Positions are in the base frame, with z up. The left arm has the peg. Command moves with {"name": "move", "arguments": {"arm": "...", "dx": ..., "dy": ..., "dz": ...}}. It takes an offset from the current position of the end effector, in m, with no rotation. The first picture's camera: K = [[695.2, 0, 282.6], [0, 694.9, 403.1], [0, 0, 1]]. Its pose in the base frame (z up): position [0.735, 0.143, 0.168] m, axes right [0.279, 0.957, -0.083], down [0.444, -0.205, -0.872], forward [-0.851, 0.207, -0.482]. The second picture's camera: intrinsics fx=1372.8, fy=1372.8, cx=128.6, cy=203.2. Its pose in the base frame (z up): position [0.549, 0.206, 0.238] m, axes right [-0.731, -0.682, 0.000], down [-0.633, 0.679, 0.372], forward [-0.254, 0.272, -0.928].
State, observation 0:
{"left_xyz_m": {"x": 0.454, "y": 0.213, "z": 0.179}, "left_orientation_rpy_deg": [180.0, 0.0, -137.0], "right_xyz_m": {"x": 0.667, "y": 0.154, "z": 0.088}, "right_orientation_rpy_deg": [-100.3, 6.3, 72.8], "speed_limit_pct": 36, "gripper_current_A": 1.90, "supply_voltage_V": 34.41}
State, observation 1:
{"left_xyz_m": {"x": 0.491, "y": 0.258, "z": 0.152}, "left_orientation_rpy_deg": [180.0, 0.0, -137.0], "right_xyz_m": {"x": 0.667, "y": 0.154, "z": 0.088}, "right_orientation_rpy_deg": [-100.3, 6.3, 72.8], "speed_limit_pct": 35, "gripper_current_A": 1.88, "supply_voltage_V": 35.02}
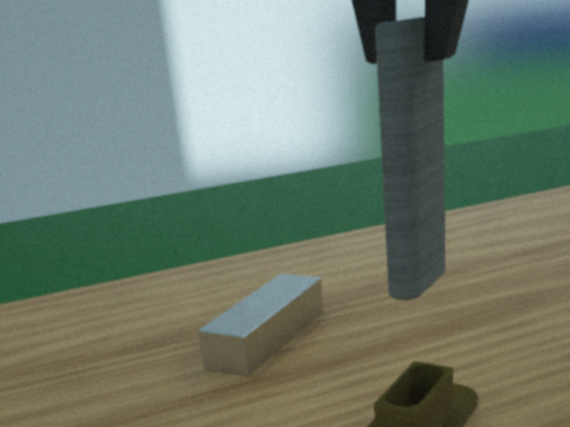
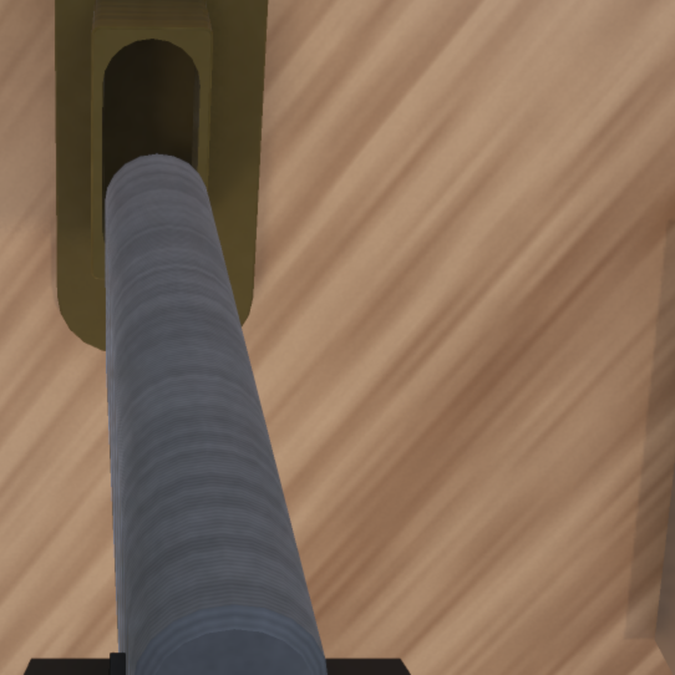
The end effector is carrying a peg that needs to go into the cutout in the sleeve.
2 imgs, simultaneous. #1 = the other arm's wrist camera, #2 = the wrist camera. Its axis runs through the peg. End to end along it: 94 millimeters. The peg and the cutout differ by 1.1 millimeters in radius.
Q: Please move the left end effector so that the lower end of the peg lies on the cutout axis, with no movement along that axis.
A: {"name": "move", "arguments": {"arm": "left", "dx": 0.001, "dy": -0.001, "dz": 0.000}}
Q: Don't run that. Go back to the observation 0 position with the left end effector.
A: {"name": "move", "arguments": {"arm": "left", "dx": -0.037, "dy": -0.045, "dz": 0.027}}
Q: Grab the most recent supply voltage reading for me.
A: 35.02 V
